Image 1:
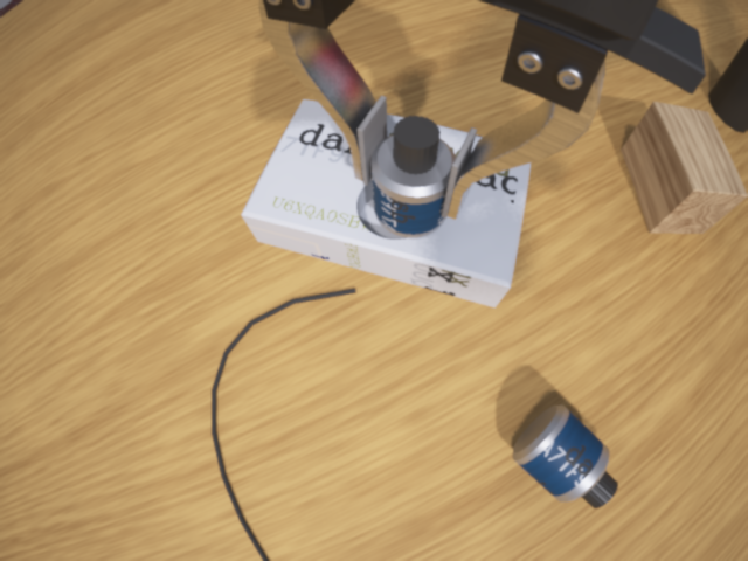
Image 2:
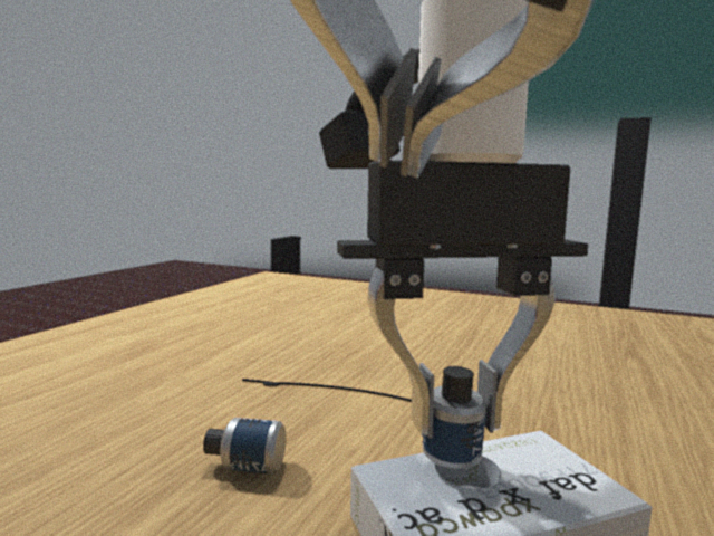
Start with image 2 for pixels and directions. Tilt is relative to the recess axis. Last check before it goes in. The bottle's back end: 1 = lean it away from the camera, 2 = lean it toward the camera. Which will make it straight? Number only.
1
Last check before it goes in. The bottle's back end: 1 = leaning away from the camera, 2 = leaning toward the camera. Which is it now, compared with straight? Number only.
2
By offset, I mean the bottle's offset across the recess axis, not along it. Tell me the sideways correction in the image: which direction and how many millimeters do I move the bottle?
Right, 8 mm
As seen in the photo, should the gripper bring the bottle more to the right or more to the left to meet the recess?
It should bring it more to the right.
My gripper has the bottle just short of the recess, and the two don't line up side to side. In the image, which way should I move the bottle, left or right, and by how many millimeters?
Right, 8 mm
